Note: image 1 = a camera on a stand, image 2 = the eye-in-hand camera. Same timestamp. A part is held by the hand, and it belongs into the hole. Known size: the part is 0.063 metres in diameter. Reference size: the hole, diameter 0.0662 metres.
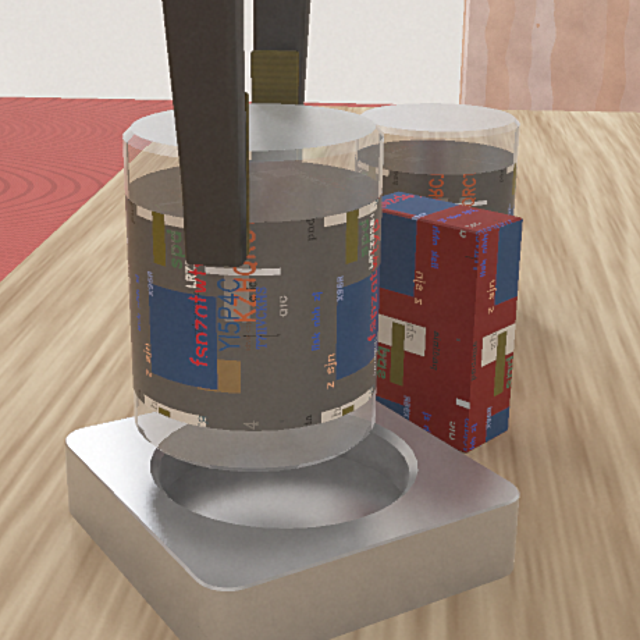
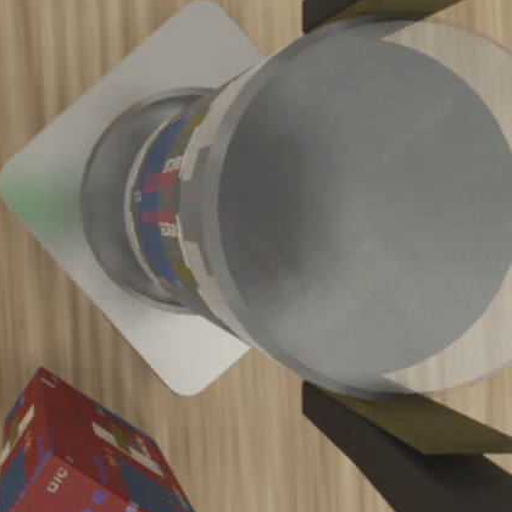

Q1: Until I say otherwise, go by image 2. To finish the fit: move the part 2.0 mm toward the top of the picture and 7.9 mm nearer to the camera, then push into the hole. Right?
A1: Yes. It's already straight, so go ahead.
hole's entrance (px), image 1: (283, 460)
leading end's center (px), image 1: (254, 419)
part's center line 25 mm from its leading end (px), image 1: (254, 330)
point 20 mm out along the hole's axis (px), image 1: (283, 391)
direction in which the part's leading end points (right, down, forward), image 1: [0.01, 0.94, 0.33]
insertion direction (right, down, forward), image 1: [0.01, 0.94, 0.33]
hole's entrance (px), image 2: (194, 201)
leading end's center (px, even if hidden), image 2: (231, 207)
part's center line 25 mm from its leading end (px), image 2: (267, 207)
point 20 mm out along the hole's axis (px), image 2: (215, 200)
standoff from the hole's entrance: 10.3 mm
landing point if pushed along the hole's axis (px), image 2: (220, 207)
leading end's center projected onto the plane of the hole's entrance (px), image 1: (255, 455)

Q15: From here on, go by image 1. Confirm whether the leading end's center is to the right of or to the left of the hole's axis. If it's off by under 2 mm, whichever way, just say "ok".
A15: left
